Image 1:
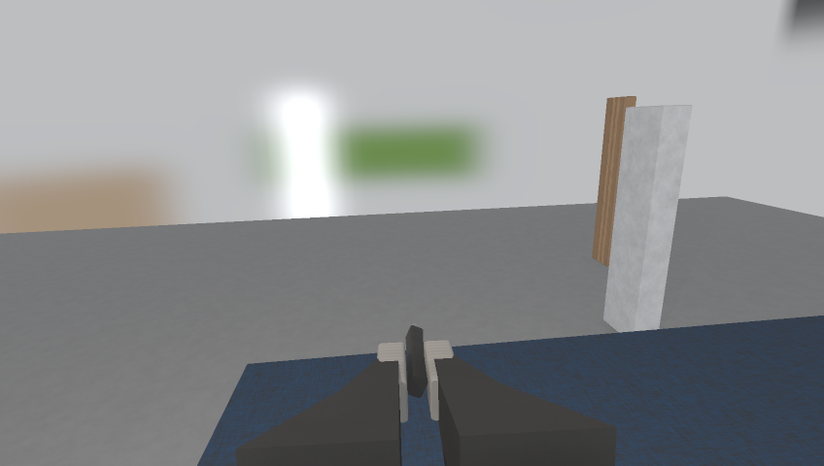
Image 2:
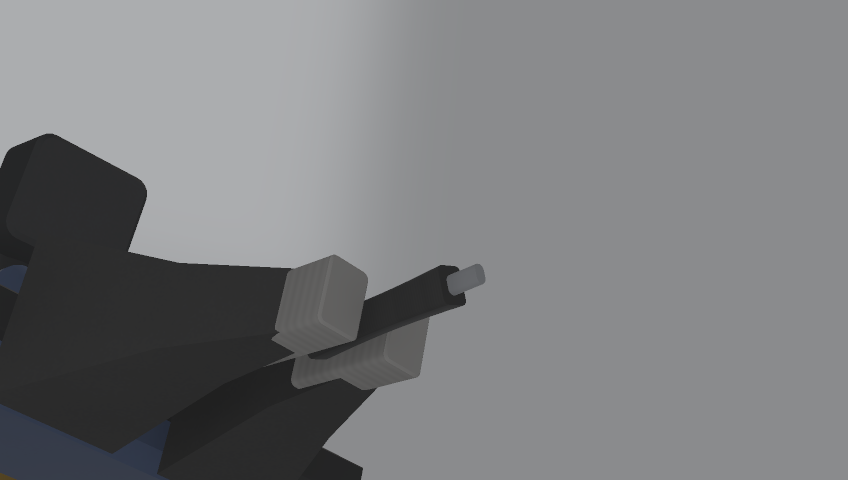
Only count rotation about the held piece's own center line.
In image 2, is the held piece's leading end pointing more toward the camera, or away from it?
toward

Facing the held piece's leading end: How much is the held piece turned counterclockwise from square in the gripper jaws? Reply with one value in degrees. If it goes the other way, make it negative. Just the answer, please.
23.7

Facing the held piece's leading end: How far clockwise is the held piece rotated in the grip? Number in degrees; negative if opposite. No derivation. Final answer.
-23.7

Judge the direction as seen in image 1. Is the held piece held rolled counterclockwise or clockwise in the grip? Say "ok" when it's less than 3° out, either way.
clockwise
